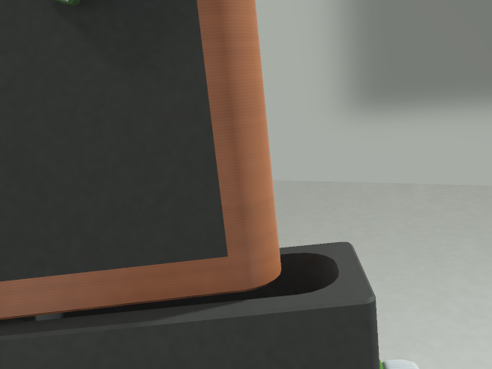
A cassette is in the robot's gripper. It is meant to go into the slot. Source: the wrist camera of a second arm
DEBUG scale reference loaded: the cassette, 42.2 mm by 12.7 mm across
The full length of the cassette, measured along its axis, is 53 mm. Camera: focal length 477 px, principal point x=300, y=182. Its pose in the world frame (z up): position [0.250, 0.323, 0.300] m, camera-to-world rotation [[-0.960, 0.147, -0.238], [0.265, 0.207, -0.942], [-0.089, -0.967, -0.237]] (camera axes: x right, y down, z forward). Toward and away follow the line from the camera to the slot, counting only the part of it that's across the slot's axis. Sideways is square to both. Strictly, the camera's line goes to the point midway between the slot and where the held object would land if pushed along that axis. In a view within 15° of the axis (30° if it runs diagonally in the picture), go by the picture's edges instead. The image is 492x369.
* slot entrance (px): x=180, y=283
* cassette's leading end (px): x=124, y=286
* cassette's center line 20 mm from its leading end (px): x=99, y=138
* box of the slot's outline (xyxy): [10, 253, 338, 320]
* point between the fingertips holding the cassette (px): x=72, y=10
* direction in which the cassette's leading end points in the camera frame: [0.08, 0.97, 0.22]
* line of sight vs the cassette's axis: 69°
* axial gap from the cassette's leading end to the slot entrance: 1.2 mm
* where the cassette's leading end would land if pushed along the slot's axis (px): x=126, y=294
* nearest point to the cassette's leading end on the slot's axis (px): x=179, y=275
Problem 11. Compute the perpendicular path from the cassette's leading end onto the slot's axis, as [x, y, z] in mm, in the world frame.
[-7.2, -0.5, -0.1]
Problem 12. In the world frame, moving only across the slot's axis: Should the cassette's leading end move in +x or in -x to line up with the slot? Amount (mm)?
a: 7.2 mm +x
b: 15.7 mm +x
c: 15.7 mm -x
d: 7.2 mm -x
d
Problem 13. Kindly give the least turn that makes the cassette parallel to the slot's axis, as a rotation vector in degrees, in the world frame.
[0, 0, 0]
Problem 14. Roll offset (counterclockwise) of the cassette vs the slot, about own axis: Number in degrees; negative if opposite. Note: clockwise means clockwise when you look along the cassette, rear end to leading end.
3
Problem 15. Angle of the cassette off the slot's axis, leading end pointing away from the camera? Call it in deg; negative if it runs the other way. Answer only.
0
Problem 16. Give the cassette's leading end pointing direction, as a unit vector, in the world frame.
[0.01, 0.02, -1.00]
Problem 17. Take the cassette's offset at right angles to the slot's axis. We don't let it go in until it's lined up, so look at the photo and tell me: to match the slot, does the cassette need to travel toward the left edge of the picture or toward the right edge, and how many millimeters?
Toward the right edge, 7.2 mm
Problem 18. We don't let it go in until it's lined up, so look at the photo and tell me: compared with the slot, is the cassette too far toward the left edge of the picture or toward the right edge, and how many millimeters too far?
Toward the left edge, 7.2 mm
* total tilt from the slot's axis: 0°
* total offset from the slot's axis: 7.2 mm
